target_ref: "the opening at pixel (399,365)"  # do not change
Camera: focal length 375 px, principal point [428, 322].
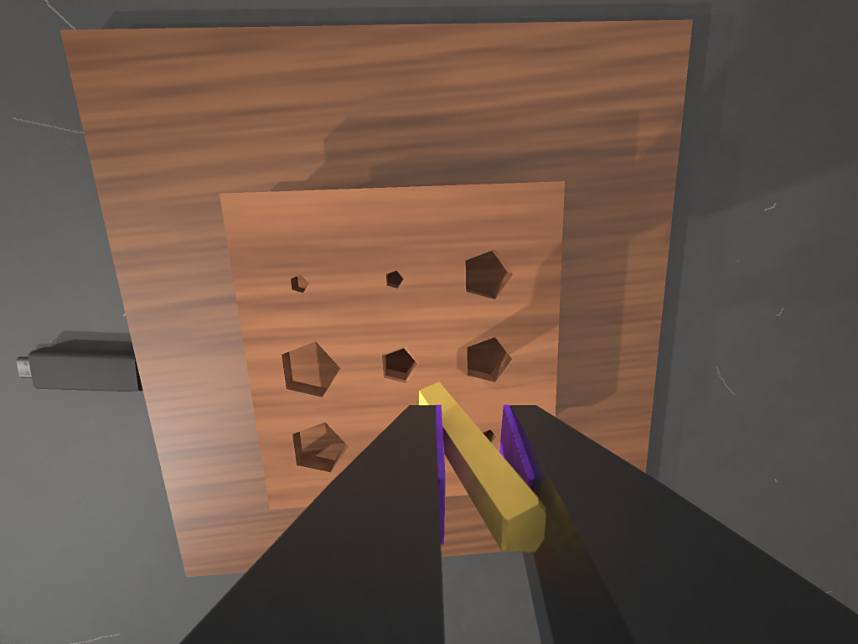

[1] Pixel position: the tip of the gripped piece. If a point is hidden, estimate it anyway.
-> [433, 398]

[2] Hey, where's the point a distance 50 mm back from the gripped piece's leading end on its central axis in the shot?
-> [519, 517]

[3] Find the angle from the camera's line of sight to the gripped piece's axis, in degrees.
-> 29°

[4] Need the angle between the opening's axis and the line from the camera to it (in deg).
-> 20°

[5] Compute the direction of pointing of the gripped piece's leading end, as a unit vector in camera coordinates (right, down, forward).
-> [-0.28, -0.21, 0.94]

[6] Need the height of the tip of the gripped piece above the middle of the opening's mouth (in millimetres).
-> 8.5 mm

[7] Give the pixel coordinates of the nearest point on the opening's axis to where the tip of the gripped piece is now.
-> [398, 375]

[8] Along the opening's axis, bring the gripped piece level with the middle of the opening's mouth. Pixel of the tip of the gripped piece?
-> [431, 386]

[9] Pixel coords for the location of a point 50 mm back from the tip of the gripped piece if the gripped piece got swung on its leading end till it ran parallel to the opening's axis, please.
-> [453, 529]

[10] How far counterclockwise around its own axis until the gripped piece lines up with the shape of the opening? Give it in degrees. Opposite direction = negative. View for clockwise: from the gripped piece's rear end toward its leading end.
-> 2

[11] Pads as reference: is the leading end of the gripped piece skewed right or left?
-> left

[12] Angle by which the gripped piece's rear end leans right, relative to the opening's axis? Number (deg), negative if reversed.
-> 13

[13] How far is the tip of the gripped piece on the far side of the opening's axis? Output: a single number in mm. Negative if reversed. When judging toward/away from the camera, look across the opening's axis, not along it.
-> 7.7

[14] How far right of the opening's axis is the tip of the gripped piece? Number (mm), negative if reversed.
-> 9.5

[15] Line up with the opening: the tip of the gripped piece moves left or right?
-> left
